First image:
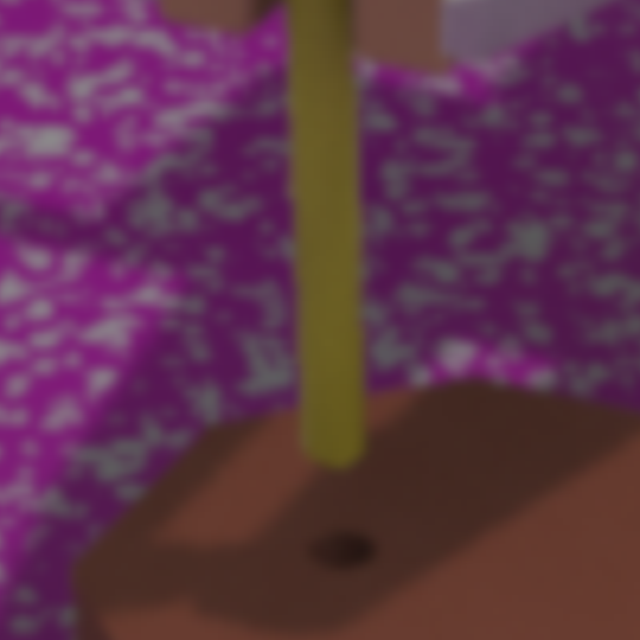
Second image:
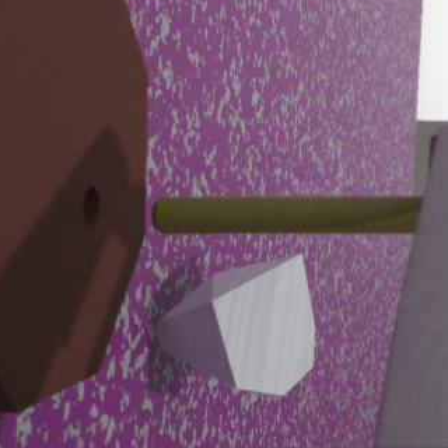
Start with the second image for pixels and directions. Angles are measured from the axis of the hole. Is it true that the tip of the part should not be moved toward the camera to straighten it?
Yes
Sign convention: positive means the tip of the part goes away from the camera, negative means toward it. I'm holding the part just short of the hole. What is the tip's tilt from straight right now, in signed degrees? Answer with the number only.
-2
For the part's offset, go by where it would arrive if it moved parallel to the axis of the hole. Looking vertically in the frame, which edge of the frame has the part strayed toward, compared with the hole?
The bottom edge
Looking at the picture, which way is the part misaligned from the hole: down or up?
Down
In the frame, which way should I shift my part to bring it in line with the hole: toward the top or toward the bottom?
top
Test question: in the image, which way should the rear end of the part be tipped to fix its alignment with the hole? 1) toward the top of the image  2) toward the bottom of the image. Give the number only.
2
